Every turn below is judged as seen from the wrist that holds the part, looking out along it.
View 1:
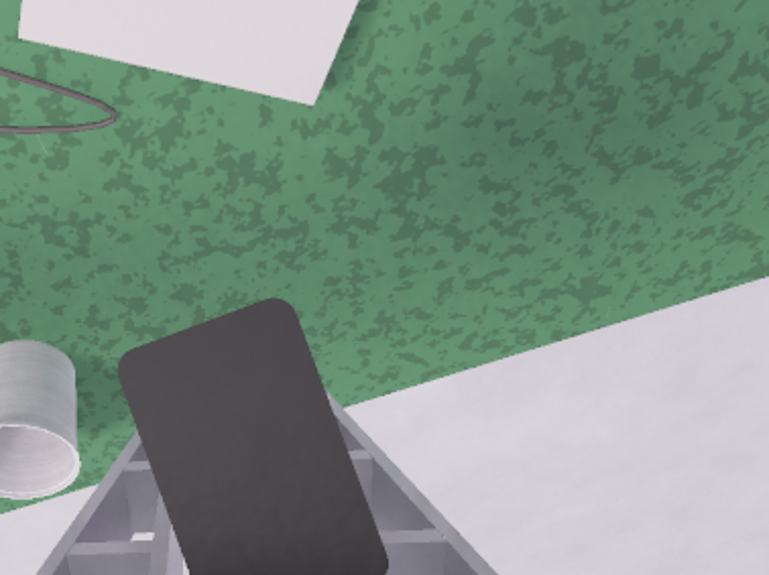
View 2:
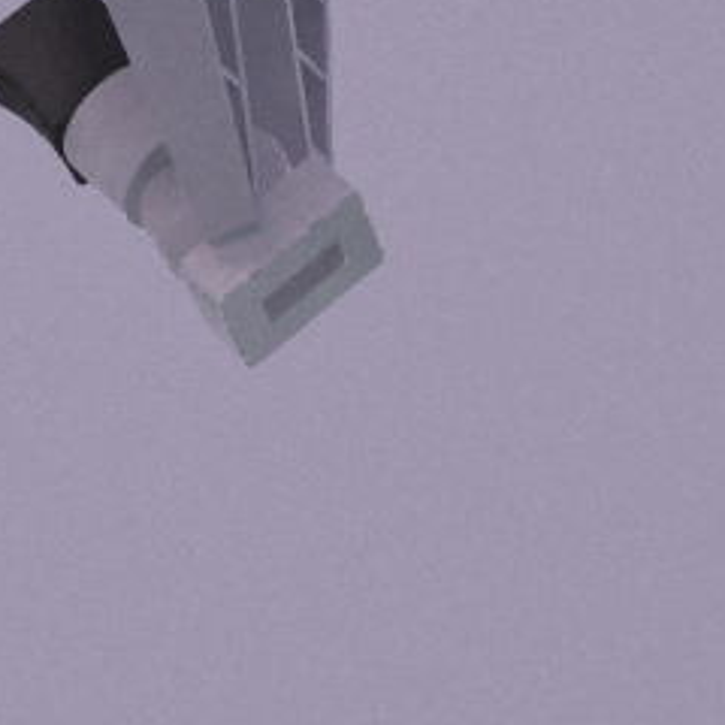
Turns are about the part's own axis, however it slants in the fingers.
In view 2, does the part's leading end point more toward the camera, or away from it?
Toward
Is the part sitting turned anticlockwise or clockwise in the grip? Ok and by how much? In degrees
16.4° anticlockwise
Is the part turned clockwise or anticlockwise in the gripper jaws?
Anticlockwise
